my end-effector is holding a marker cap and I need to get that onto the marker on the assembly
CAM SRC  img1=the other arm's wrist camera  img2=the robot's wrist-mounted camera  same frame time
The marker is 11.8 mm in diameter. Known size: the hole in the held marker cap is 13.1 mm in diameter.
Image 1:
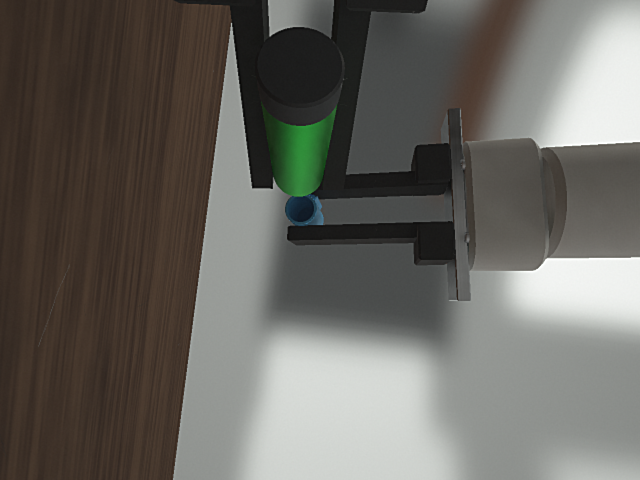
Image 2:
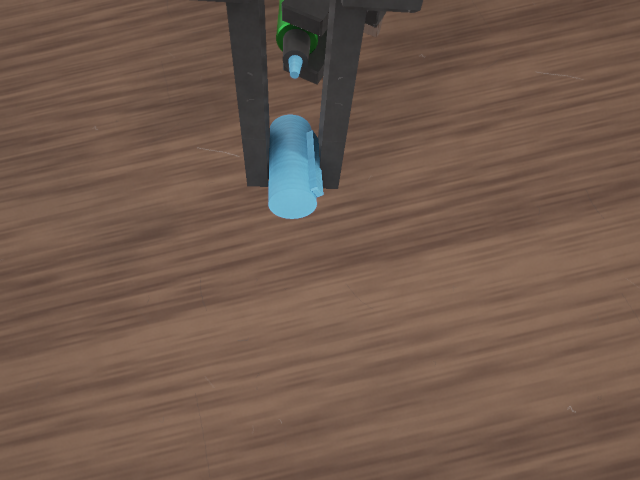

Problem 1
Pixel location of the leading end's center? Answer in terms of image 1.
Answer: [300, 208]
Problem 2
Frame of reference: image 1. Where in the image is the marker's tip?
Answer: [297, 189]
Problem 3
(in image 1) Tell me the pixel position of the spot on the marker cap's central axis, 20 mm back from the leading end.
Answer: [306, 215]
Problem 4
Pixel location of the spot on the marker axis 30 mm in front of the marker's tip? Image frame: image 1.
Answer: [297, 209]
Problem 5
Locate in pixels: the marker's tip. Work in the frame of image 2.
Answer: [294, 75]
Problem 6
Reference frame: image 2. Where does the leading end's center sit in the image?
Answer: [290, 131]
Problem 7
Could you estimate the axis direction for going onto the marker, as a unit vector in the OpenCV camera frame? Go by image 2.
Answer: [0.03, -0.92, 0.39]
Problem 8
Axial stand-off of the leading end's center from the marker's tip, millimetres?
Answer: 29.7 mm
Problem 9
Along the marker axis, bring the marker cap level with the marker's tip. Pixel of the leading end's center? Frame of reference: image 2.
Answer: [294, 72]
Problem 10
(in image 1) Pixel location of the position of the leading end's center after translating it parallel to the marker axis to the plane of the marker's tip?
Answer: [301, 189]
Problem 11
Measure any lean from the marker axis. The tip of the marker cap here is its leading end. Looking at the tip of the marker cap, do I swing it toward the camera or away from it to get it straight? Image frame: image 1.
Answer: Away
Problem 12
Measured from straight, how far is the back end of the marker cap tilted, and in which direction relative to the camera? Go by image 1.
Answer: 5°, away from the camera
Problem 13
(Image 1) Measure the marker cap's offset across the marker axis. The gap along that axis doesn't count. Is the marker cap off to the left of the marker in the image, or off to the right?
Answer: It's off to the right.
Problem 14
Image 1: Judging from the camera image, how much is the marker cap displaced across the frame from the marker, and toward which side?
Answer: 1.5 mm toward the right
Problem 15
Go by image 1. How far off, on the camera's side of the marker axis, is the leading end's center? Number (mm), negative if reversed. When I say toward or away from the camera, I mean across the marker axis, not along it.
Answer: 0.0
